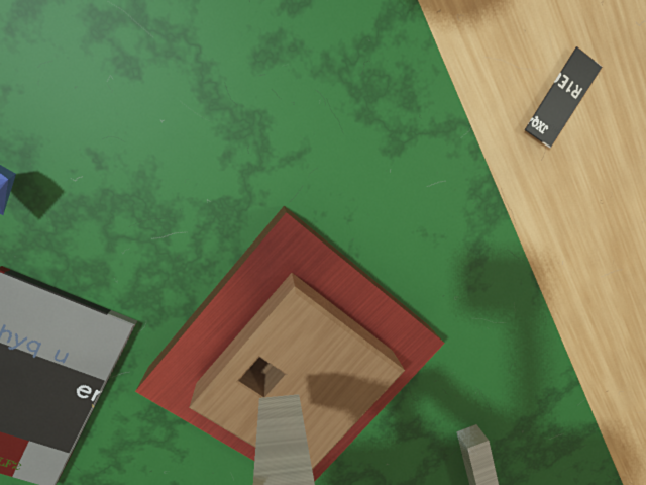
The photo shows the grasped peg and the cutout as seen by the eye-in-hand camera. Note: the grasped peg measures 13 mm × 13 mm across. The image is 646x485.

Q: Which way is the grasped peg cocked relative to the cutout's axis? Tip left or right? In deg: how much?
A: 1° right
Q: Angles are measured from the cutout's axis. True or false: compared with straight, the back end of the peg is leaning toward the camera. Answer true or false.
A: true
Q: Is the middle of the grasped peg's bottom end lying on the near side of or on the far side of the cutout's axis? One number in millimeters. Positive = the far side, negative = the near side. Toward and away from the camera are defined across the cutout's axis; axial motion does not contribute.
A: -7
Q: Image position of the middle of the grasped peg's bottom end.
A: (280, 415)
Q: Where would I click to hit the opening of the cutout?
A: (262, 378)
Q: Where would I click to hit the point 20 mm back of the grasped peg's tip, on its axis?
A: (281, 449)
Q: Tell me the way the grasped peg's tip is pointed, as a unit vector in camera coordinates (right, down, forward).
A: [-0.13, -0.03, 0.99]
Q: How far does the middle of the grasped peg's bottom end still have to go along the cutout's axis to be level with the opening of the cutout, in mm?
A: 33 mm
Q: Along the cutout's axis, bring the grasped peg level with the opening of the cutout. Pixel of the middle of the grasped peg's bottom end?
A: (277, 361)
